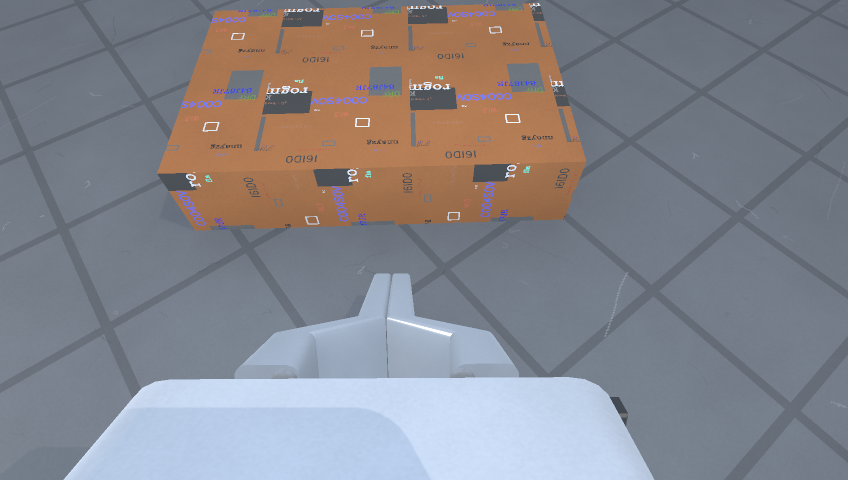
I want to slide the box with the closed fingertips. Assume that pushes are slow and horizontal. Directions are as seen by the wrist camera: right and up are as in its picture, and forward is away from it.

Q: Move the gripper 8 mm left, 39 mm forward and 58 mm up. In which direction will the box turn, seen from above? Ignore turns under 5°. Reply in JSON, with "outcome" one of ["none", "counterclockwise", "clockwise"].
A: {"outcome": "none"}
